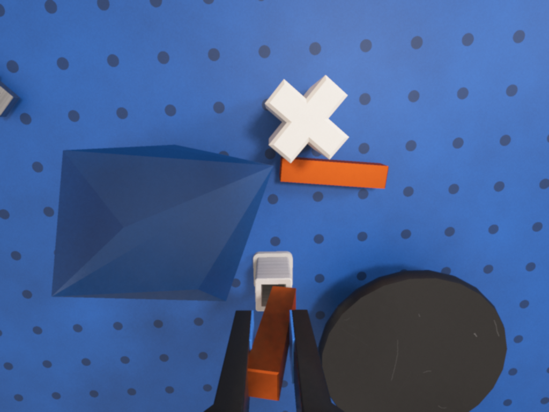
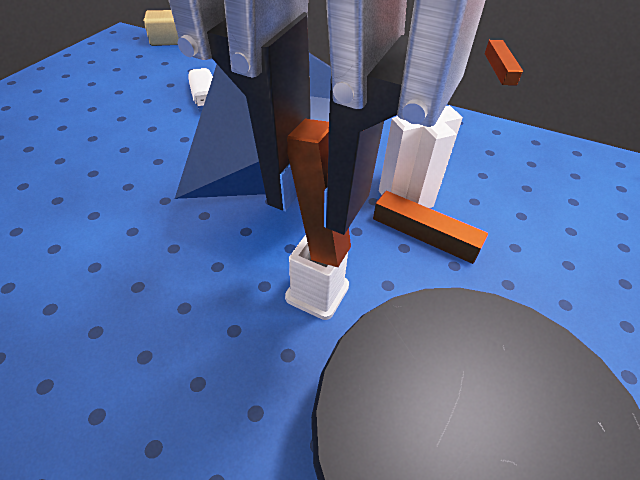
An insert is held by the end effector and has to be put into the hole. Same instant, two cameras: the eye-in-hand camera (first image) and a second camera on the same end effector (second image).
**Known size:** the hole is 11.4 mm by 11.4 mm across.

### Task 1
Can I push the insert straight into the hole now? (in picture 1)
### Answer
Not yet. Tilt the insert's tail end 10.6° right, pivoting on its leading end. Shift the insert 4.9 mm left. Then guide it straight in.
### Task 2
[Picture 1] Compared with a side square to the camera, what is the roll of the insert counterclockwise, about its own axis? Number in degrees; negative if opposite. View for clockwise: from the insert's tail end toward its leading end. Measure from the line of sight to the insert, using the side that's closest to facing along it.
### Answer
+12.5
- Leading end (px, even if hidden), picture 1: (284, 296)
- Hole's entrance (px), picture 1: (273, 295)
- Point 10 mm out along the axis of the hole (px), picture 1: (273, 307)
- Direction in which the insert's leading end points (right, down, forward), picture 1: [0.18, -0.27, 0.95]
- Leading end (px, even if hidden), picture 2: (331, 254)
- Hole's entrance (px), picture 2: (319, 250)
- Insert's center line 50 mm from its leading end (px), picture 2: (309, 128)
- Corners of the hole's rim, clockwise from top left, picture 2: (312, 235), (340, 246), (326, 267), (298, 255)
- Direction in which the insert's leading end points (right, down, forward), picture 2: [0.14, 0.71, 0.69]
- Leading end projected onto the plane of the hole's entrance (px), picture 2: (331, 256)
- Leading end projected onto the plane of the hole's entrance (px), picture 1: (284, 295)
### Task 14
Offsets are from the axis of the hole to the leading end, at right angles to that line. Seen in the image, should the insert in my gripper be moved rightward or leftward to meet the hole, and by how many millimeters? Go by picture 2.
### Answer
Leftward, 4.4 mm
